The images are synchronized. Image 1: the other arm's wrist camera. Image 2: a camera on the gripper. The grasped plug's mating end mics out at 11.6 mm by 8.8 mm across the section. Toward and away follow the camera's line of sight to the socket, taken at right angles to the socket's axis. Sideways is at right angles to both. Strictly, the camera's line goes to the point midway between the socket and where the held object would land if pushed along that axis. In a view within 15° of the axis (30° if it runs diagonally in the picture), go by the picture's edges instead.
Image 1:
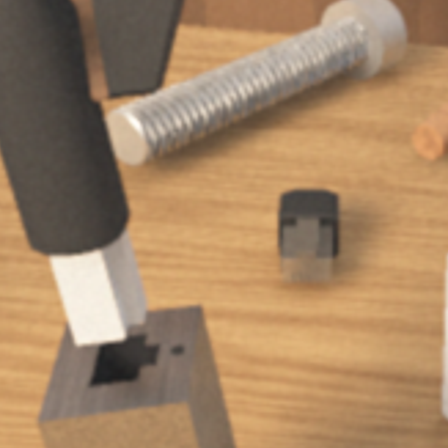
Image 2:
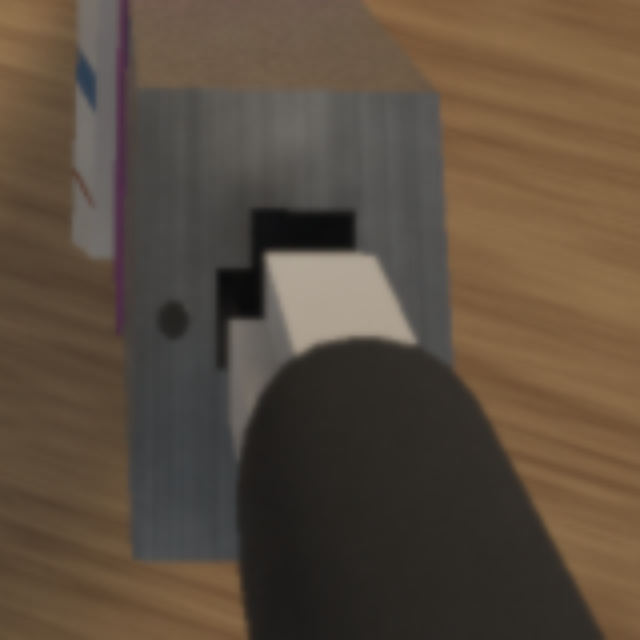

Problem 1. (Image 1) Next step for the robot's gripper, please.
It's lined up and straight, so push it straight in.
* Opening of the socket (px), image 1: [119, 359]
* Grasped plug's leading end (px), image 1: [107, 319]
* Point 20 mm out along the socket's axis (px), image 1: [85, 243]
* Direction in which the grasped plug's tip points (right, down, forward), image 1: [0.07, 0.85, 0.52]
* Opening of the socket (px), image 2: [304, 320]
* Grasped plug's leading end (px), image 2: [322, 370]
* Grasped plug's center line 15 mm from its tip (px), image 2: [370, 517]
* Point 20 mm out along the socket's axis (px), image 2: [362, 497]
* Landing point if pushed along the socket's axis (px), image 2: [304, 316]
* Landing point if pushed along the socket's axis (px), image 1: [118, 360]
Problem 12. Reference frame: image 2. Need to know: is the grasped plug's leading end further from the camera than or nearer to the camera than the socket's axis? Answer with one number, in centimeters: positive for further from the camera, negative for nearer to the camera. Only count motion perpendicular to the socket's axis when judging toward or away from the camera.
-0.02
